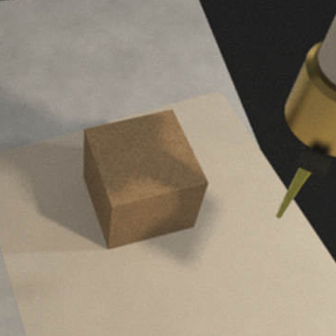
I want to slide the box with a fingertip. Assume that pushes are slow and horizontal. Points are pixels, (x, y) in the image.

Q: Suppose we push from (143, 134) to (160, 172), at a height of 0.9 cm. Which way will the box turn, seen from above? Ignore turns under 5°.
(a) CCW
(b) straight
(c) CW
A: c
